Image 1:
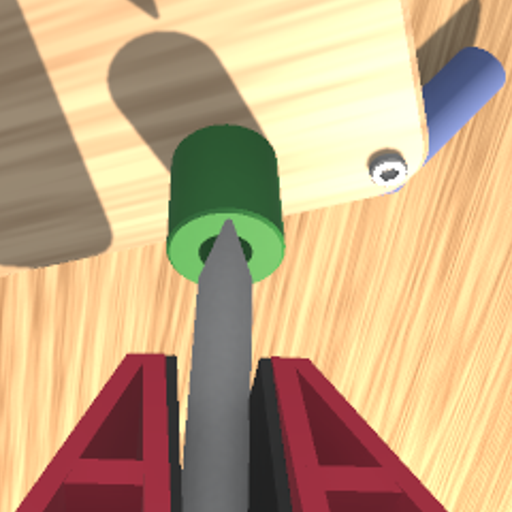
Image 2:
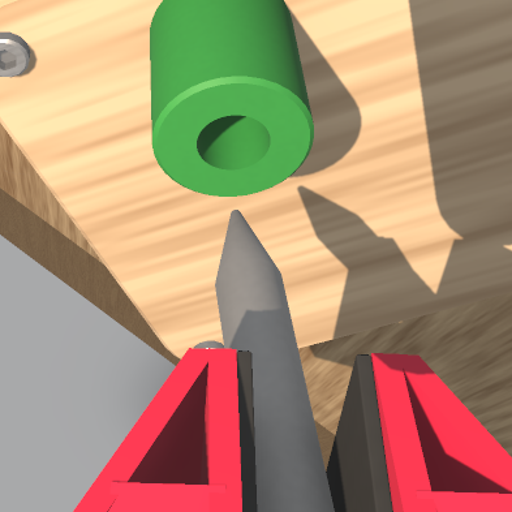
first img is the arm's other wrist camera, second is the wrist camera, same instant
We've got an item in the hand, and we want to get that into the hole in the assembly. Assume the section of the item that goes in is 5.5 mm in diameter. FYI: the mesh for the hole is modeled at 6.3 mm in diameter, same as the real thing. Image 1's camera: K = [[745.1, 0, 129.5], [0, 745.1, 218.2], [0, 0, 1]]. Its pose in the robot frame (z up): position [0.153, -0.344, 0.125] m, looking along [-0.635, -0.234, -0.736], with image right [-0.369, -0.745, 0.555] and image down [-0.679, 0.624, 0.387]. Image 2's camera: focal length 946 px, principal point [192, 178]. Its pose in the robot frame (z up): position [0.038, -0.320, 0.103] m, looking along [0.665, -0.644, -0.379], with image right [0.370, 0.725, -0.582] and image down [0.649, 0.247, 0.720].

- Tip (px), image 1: [228, 221]
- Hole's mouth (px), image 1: [225, 253]
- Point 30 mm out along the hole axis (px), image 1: [229, 503]
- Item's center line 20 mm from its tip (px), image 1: [219, 384]
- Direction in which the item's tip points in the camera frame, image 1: [0.13, -0.74, 0.66]
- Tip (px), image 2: [235, 213]
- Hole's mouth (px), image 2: [233, 143]
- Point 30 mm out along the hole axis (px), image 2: [270, 469]
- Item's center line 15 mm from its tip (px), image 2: [260, 347]
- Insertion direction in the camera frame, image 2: [-0.04, -0.70, 0.71]
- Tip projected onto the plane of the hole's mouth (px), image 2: [234, 199]
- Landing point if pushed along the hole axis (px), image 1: [228, 210]

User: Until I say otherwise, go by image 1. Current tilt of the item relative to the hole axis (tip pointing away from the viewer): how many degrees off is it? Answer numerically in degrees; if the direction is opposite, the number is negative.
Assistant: -3

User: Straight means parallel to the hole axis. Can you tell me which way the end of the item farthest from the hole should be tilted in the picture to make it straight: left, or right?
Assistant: Right

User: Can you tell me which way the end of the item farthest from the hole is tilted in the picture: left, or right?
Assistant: Left

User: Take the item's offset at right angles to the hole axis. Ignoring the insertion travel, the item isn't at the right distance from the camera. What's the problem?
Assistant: It's too close to the camera.

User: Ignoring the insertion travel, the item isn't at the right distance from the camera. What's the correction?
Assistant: Move it farther from the camera.
